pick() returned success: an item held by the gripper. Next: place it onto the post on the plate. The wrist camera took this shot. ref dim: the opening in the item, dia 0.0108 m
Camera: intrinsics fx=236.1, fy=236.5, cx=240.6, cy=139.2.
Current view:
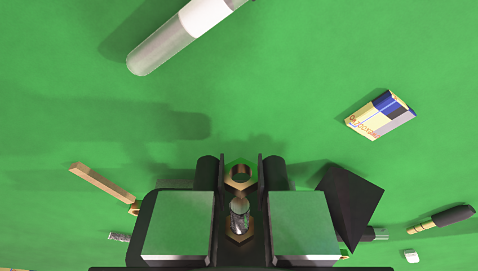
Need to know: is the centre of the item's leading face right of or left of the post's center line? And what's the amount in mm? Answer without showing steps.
0.5 mm right

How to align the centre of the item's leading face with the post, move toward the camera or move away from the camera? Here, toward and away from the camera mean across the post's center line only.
toward

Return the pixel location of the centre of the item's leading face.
(241, 181)

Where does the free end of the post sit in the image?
(239, 204)

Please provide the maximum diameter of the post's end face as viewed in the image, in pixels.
20

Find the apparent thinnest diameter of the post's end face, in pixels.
19

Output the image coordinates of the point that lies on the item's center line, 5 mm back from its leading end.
(241, 176)

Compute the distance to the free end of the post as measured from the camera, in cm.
11.6 cm

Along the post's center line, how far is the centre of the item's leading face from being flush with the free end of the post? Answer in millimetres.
0.6 mm

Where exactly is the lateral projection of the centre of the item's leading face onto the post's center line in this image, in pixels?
(239, 204)

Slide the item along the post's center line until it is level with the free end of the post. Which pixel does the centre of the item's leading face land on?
(241, 182)

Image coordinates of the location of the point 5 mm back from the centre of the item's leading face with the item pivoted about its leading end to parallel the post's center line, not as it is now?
(241, 176)
